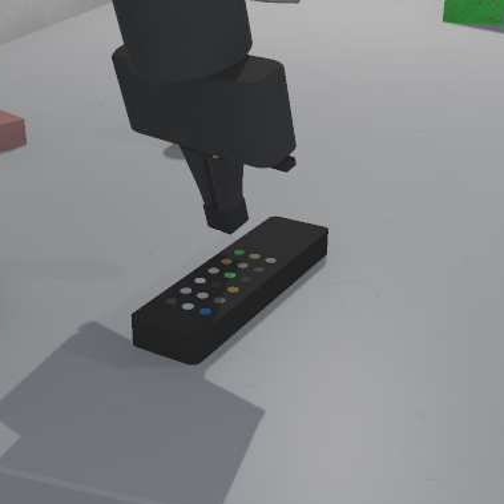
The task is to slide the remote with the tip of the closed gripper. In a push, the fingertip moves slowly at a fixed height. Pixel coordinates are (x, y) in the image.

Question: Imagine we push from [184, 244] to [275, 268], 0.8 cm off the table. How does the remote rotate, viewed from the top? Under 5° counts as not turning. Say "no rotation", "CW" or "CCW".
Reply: CW

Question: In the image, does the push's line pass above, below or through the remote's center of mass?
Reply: Above it

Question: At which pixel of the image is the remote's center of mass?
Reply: [239, 281]

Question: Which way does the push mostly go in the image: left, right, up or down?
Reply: right
